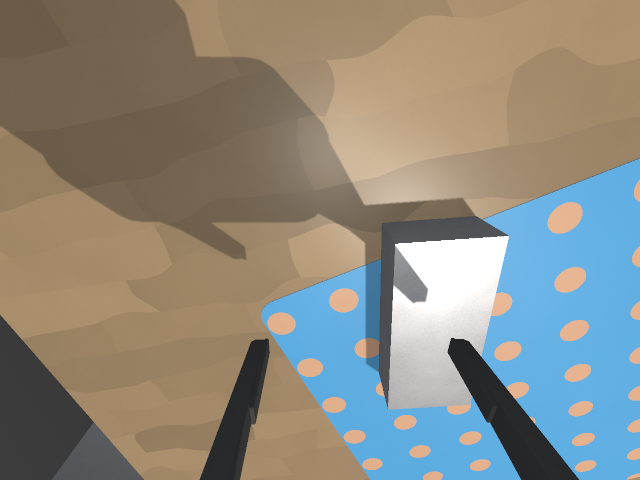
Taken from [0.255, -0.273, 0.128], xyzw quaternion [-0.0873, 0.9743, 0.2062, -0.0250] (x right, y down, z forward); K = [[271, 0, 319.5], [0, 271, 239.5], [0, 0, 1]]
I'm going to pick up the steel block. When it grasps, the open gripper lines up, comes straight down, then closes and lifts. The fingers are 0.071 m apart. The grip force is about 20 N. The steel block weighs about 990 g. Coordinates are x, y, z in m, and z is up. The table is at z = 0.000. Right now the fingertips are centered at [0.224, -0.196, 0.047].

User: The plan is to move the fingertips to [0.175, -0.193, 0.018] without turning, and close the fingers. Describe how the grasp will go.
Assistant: It's held firmly, and lifts cleanly.

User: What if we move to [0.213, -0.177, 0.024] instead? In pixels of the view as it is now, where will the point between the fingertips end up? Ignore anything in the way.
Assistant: [364, 340]

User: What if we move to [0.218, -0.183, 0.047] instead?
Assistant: [365, 369]

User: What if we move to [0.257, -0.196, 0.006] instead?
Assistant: [286, 276]

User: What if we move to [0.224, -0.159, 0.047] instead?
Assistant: [340, 405]

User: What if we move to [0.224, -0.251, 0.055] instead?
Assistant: [409, 221]
